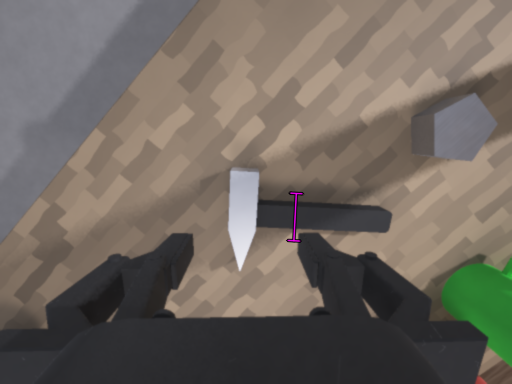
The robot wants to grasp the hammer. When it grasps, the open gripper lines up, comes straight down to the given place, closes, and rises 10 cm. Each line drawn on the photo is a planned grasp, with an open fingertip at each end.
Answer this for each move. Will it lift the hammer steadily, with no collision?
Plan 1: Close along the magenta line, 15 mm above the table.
No.
